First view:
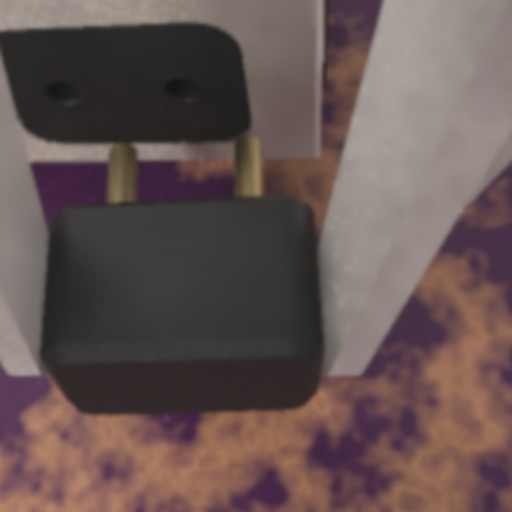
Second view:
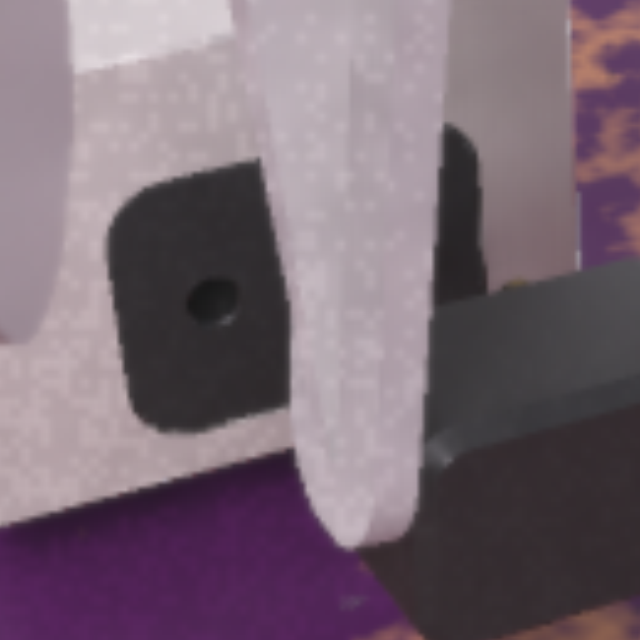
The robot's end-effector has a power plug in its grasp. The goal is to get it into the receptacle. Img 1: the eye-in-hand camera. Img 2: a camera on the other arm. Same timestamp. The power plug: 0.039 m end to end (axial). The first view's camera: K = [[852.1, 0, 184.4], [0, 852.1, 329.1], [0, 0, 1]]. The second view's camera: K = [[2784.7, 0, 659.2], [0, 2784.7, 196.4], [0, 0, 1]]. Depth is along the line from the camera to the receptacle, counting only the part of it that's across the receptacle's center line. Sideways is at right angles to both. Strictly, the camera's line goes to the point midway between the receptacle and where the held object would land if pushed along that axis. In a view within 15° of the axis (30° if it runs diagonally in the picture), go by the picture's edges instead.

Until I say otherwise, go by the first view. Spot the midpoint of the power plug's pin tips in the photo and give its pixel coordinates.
(185, 145)
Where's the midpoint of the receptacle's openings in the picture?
(122, 92)
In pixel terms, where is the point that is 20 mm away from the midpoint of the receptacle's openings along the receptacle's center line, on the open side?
(108, 208)
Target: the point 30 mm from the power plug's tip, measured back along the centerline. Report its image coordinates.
(185, 325)
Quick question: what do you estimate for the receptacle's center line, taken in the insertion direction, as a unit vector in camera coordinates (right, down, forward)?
[0.08, -0.94, 0.32]
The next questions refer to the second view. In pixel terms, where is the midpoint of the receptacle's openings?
(304, 280)
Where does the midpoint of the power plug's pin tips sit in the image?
(428, 317)
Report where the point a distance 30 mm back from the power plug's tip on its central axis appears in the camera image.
(559, 460)
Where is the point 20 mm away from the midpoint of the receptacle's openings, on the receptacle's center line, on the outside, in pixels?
(366, 388)
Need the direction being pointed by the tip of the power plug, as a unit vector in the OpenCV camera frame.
[-0.47, -0.41, 0.78]
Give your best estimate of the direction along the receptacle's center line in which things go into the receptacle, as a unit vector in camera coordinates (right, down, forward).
[-0.39, -0.50, 0.77]
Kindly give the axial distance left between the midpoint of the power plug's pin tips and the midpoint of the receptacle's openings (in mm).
8 mm
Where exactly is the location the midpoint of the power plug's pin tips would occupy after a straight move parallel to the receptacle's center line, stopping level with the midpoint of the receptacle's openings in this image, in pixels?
(401, 275)
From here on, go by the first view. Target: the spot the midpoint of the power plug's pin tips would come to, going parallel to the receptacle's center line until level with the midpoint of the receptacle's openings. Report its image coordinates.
(189, 99)
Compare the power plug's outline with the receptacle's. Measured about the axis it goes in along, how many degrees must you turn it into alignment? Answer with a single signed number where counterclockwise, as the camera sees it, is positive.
+4 degrees
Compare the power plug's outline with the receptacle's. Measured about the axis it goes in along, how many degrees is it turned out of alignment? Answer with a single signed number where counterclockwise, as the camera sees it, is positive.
-4 degrees
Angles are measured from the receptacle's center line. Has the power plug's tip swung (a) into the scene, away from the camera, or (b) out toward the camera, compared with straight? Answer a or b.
a
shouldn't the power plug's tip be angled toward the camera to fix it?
yes
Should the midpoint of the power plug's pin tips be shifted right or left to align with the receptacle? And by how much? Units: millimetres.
Left, 10 mm
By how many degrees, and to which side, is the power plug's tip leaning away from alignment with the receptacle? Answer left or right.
4 degrees, left
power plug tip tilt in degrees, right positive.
-4
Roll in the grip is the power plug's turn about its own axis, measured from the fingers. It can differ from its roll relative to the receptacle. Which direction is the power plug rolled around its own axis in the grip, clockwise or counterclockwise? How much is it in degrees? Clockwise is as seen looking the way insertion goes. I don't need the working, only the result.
Counterclockwise, 5°
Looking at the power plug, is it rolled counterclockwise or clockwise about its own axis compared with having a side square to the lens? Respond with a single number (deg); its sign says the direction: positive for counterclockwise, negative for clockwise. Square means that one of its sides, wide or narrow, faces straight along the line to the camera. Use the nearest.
5
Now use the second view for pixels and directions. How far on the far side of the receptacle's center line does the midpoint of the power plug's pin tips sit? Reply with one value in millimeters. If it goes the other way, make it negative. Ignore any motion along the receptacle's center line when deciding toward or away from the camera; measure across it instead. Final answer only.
6
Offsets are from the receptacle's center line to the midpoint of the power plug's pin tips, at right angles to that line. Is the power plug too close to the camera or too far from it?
Too far
